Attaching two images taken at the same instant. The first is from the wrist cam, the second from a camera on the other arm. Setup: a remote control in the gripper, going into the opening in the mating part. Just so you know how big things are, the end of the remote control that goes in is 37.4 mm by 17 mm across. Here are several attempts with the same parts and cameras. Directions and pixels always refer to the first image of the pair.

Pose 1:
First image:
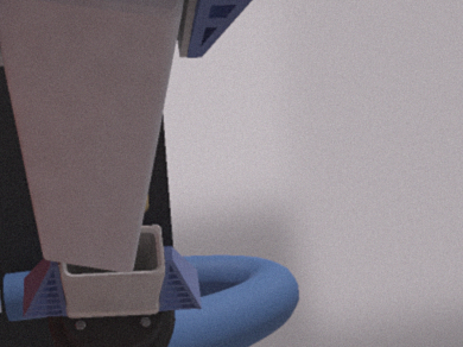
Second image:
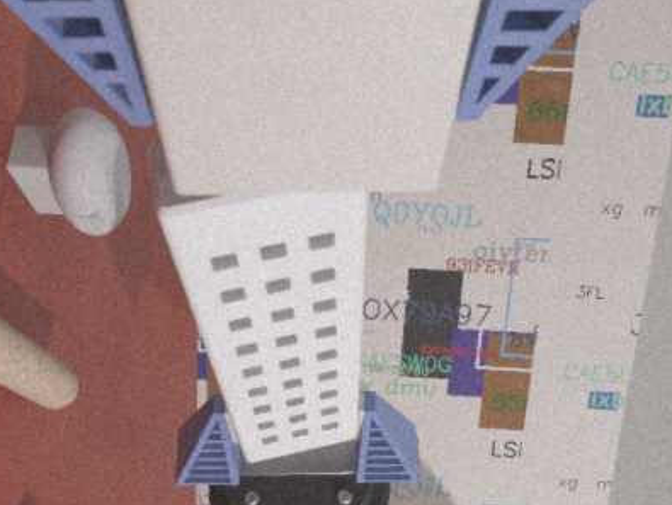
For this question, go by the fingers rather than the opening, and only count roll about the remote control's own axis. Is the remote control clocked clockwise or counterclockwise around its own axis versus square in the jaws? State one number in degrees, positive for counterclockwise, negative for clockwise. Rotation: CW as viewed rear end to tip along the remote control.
-12.1
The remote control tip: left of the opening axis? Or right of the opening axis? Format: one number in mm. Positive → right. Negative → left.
-8.6
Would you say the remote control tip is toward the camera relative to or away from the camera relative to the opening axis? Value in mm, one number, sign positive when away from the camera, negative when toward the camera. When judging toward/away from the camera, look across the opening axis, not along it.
0.5
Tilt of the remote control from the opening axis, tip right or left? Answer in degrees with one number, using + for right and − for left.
-2.1

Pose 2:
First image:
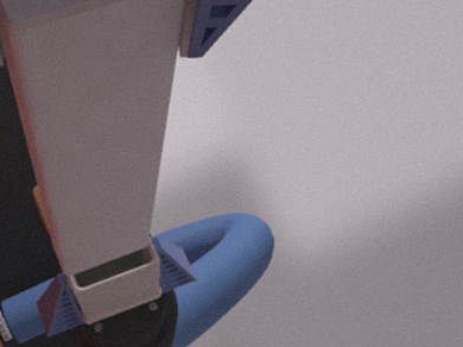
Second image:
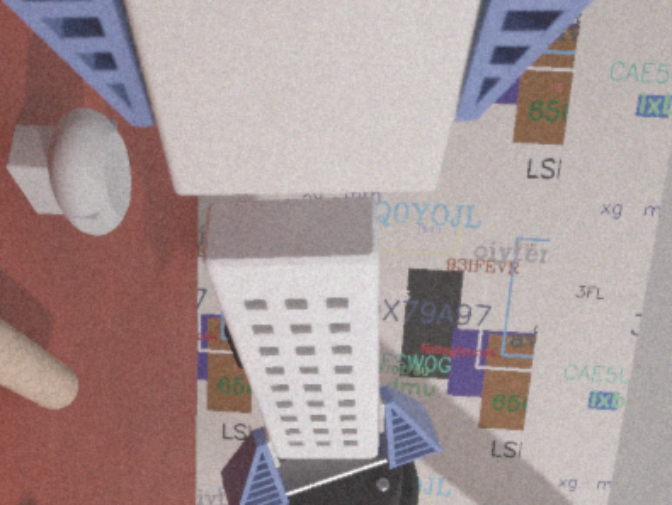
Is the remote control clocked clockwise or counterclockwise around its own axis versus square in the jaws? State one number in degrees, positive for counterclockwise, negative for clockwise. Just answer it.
19.1
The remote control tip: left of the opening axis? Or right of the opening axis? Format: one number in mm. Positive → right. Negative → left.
-2.6
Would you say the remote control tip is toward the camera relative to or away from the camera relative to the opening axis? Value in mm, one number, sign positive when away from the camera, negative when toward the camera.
-5.9
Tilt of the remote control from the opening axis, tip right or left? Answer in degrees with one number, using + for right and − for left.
-4.3

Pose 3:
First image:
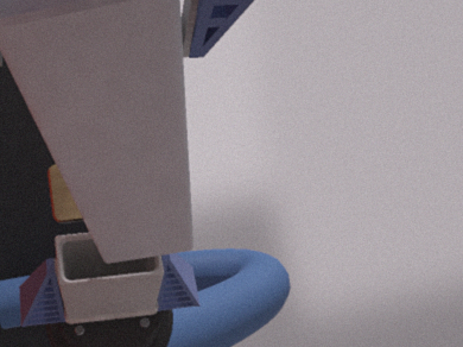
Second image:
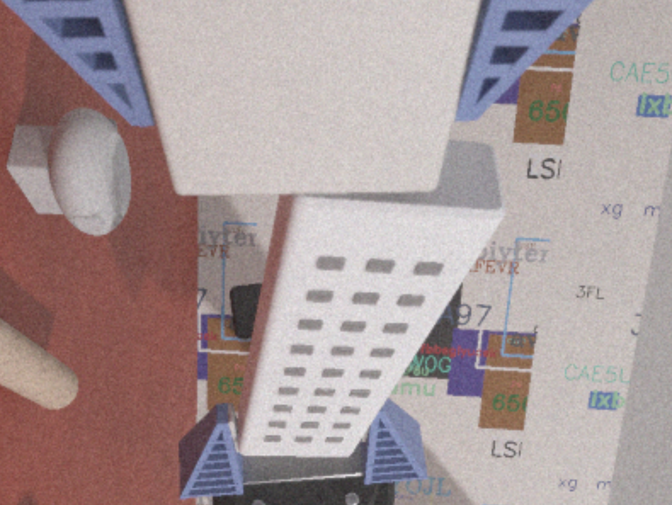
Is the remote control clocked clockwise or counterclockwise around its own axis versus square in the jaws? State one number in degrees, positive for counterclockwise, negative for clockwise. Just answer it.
2.6
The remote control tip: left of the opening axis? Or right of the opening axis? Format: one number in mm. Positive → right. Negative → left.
15.2
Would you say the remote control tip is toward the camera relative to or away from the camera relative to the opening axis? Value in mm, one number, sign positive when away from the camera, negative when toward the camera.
7.0
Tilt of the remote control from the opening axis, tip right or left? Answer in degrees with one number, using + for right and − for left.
9.1

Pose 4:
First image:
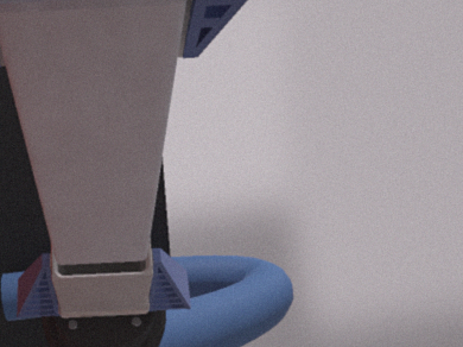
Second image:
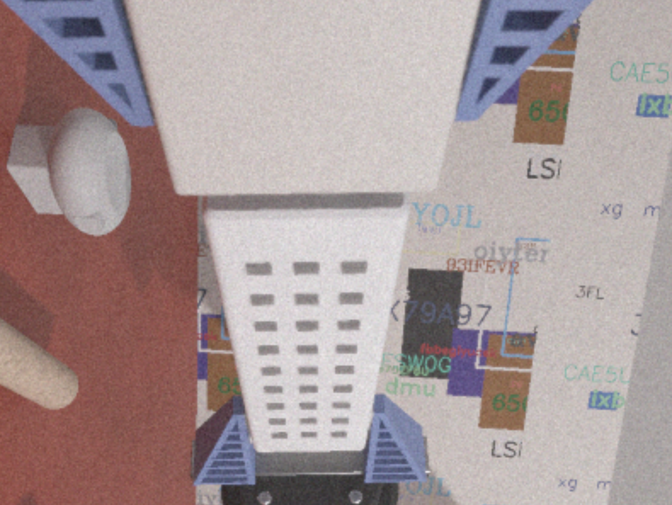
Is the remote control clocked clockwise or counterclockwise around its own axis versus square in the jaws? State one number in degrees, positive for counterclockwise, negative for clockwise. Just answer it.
0.0
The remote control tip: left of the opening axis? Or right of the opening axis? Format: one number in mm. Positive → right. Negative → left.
0.0
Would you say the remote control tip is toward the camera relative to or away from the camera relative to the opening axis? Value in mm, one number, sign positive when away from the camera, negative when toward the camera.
0.0
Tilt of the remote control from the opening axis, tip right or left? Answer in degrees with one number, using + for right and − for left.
0.0

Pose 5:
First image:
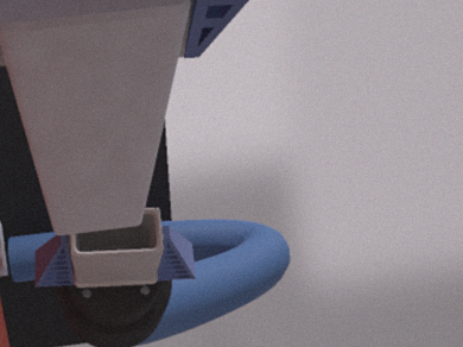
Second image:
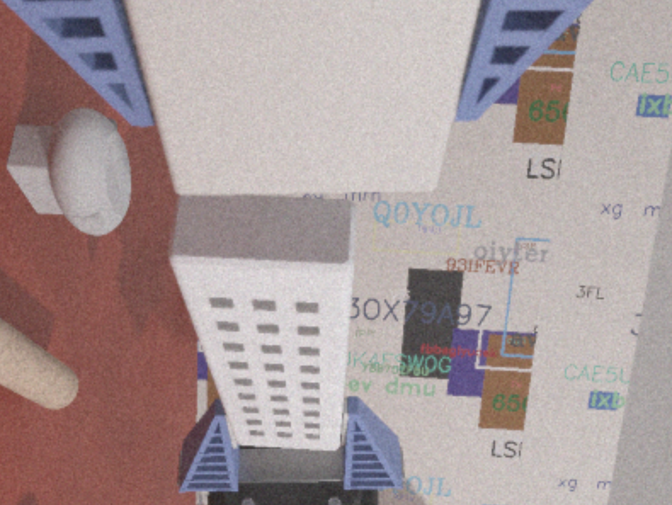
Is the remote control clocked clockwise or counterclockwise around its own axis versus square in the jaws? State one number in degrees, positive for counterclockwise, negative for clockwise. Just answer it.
4.7
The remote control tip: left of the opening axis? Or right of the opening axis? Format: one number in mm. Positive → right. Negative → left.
-8.7
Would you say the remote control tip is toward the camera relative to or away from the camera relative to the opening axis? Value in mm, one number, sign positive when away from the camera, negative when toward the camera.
-0.6
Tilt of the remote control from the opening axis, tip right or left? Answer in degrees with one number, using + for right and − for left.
-0.7
